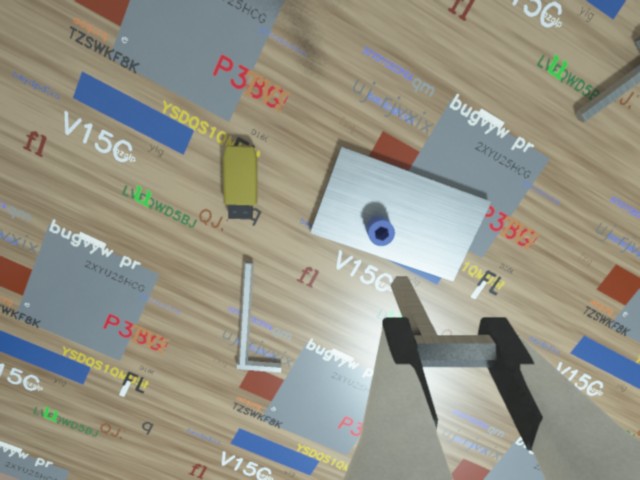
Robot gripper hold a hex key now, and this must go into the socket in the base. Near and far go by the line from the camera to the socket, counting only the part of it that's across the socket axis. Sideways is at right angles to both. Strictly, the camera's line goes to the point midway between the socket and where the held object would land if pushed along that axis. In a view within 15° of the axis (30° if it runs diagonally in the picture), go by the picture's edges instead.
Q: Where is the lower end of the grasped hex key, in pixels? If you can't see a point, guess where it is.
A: (401, 284)
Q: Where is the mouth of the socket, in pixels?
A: (381, 233)
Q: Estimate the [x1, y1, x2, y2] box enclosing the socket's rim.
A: [374, 226, 389, 240]
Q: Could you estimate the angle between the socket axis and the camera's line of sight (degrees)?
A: 19.0 degrees
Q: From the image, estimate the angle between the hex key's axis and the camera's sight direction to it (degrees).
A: 24.9 degrees
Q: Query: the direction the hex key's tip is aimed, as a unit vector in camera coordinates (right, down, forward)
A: [0.02, -0.29, 0.96]
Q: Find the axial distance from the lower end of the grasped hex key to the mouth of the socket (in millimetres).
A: 81.3 mm
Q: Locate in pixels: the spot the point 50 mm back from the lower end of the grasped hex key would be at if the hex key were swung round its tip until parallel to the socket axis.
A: (441, 360)
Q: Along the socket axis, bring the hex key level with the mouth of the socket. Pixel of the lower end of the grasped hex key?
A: (370, 227)
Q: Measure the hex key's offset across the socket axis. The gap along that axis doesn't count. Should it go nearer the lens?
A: No
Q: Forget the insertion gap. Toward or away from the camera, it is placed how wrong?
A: Too much toward the camera
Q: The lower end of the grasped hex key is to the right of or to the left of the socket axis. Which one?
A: Left
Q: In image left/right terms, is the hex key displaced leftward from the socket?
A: Yes
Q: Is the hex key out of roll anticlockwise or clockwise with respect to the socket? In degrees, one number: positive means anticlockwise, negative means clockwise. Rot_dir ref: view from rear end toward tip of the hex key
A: 20.3
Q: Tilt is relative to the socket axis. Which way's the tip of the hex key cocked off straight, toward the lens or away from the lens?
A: Away
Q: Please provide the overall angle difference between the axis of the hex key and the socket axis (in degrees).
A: 2.4 degrees
